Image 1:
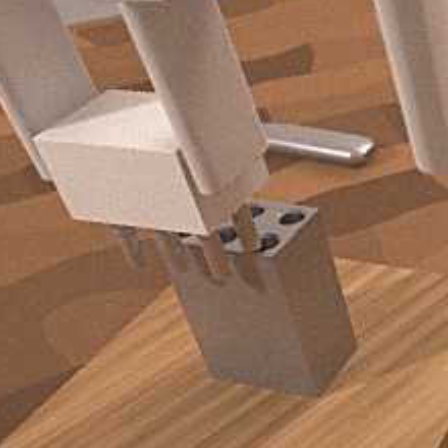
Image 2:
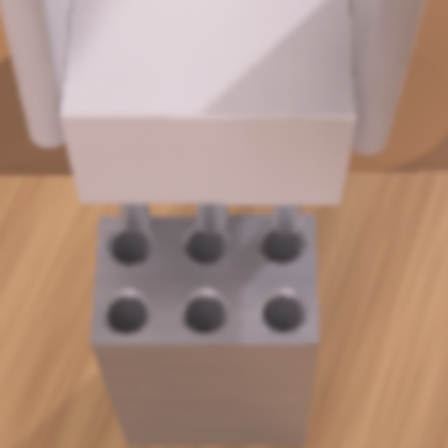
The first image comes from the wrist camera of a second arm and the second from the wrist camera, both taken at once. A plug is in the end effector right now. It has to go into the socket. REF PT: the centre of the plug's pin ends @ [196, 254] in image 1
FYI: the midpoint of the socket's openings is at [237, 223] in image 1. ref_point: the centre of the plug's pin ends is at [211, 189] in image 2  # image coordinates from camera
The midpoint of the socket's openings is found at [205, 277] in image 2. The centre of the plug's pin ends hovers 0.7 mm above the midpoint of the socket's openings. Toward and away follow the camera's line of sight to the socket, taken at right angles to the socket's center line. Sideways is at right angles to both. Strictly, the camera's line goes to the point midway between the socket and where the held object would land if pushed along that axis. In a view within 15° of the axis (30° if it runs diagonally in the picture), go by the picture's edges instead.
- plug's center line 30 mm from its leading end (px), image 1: [150, 142]
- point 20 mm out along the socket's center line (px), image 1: [212, 152]
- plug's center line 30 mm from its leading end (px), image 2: [210, 66]
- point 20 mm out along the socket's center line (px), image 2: [198, 208]
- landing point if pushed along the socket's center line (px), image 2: [212, 191]
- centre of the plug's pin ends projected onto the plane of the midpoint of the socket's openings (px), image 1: [197, 256]

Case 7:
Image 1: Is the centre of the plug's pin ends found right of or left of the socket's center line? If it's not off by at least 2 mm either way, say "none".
left

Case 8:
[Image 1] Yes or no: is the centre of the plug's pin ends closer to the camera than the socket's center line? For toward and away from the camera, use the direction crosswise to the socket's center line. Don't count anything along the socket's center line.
yes

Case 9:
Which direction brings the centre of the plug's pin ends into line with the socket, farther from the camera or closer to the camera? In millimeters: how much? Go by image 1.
farther, 10.7 mm

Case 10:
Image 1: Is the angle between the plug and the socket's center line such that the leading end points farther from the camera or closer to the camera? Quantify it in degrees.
closer, 2°

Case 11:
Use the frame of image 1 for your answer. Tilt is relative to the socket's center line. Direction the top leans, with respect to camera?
Away from the camera.

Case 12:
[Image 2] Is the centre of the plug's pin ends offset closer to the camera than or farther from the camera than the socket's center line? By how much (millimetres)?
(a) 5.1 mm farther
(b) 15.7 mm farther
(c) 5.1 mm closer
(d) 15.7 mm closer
b
